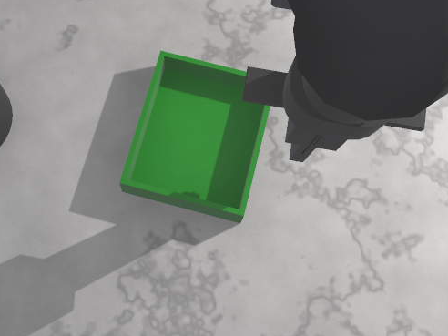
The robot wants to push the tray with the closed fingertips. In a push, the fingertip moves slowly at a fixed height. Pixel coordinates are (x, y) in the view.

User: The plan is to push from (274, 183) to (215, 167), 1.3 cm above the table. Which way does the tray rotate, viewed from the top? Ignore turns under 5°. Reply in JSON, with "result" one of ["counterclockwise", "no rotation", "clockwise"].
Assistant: {"result": "clockwise"}
